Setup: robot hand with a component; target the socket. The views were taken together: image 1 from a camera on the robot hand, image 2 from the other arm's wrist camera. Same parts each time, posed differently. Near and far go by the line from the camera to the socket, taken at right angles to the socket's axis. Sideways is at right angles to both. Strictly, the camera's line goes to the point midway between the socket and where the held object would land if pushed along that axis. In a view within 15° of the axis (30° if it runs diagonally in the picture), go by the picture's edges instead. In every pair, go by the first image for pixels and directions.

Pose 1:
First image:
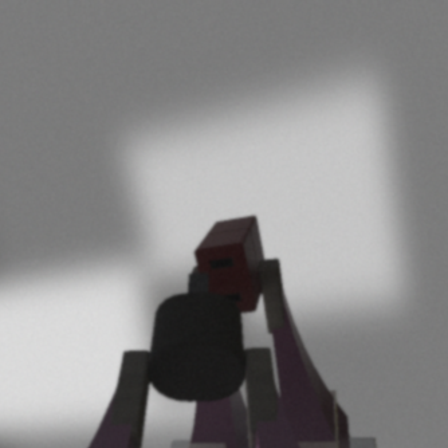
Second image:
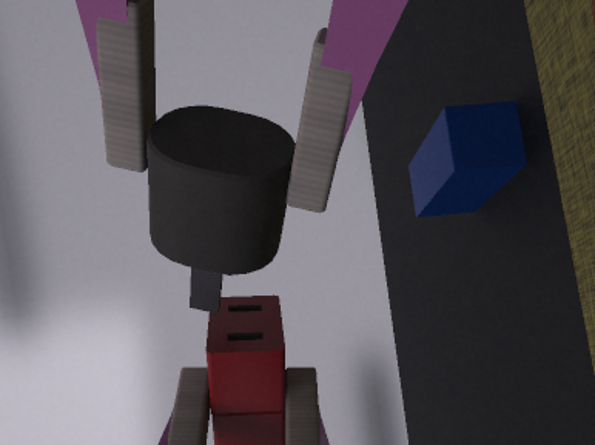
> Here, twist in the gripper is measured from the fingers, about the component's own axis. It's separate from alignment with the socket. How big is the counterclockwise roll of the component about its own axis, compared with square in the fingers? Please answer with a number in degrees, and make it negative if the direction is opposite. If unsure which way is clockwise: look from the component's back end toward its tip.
0
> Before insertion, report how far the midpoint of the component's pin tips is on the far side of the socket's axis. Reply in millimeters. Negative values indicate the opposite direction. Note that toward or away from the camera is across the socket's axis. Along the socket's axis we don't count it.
3.7
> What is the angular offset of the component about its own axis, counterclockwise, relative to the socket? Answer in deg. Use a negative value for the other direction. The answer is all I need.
-13
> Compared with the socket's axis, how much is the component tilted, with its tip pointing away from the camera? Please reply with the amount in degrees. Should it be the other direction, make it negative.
-8
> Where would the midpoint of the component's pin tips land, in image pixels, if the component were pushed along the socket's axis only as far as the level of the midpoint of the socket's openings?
[205, 281]

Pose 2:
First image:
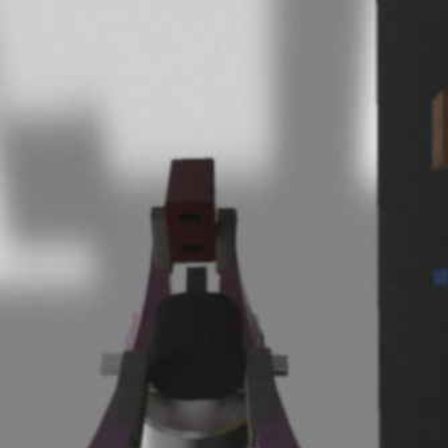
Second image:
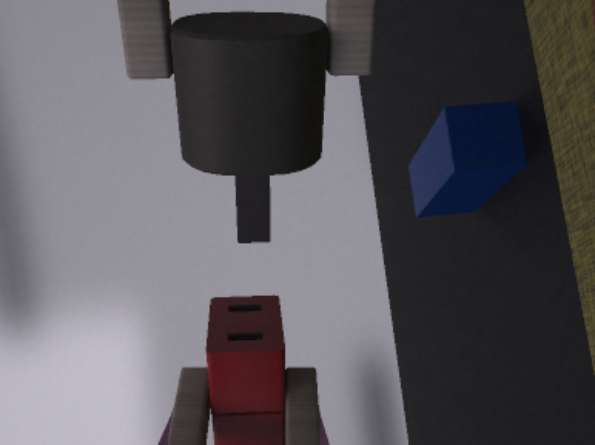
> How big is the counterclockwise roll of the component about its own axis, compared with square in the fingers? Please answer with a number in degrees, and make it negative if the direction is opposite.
0
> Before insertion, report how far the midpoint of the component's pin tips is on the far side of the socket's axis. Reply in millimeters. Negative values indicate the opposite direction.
3.1
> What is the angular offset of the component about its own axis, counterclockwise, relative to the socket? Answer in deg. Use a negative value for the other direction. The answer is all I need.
0
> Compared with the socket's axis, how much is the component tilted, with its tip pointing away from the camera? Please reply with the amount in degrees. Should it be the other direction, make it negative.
-6
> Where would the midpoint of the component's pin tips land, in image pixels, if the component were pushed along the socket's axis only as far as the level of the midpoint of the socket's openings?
[199, 241]

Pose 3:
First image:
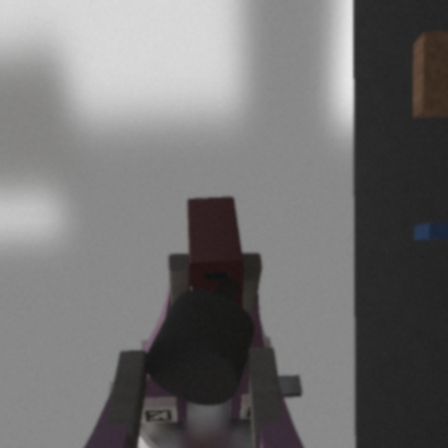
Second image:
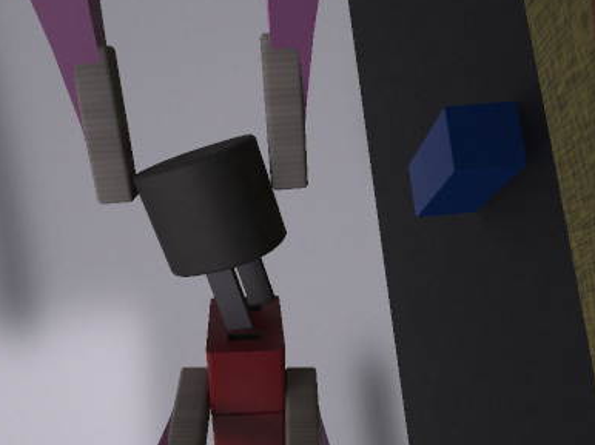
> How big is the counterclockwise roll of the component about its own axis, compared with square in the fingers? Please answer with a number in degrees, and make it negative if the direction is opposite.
-25
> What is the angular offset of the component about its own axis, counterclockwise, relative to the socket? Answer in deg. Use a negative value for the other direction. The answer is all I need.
-24
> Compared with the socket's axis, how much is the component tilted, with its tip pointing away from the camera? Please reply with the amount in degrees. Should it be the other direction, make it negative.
9
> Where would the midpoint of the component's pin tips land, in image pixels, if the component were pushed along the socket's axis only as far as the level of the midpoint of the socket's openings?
[222, 290]

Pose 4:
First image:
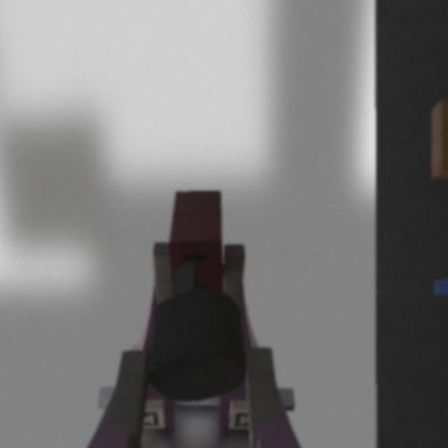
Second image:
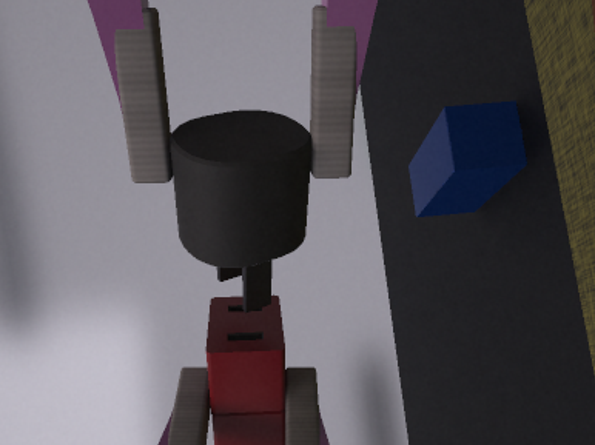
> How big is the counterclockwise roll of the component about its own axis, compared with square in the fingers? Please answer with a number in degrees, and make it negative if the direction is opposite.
27
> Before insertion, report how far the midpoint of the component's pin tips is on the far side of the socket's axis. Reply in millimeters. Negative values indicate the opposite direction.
-2.6
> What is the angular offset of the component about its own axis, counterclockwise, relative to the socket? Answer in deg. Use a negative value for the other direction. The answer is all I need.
27
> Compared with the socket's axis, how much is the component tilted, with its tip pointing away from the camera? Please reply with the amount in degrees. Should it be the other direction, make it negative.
-10
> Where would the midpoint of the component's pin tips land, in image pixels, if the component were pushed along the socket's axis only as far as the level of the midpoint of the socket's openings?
[196, 267]

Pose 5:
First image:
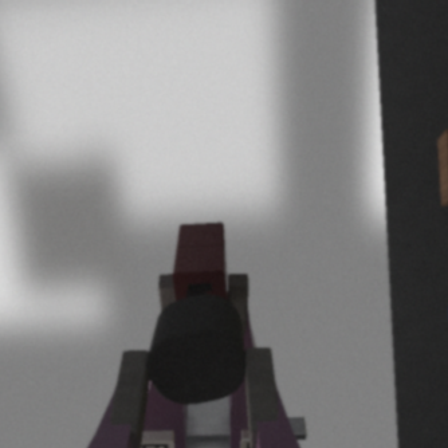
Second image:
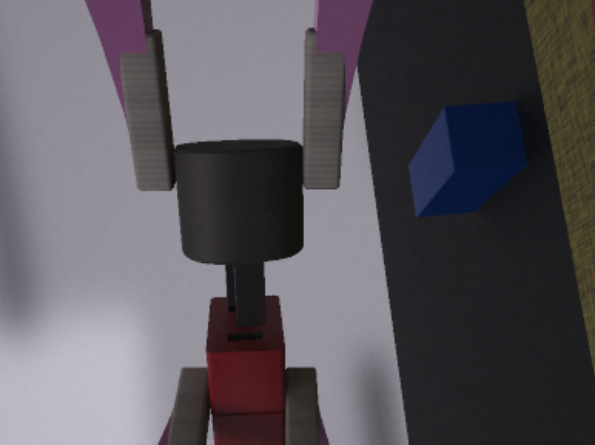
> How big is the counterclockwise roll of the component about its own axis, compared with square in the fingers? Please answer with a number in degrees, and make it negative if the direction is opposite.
13
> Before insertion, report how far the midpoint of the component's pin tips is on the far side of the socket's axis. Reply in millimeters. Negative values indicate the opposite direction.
0.0
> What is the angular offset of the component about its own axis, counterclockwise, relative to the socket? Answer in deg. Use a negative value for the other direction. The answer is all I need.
11
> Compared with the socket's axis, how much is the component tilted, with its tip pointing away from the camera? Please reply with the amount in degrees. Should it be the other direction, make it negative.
8
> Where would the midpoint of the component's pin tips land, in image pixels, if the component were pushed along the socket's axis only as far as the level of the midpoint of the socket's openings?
[202, 303]
